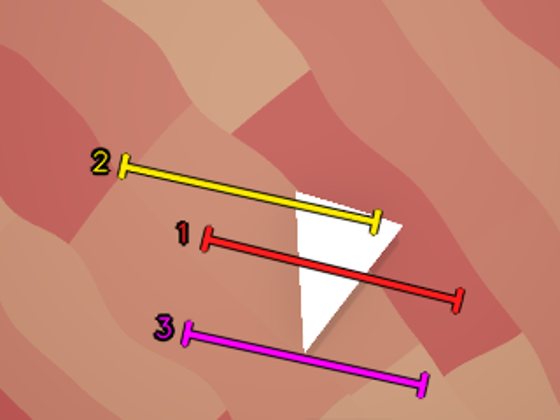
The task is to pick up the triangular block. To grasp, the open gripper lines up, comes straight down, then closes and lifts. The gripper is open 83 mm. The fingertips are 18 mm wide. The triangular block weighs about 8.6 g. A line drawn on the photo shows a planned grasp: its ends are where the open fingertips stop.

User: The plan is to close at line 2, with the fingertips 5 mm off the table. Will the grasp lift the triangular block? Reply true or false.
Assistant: false
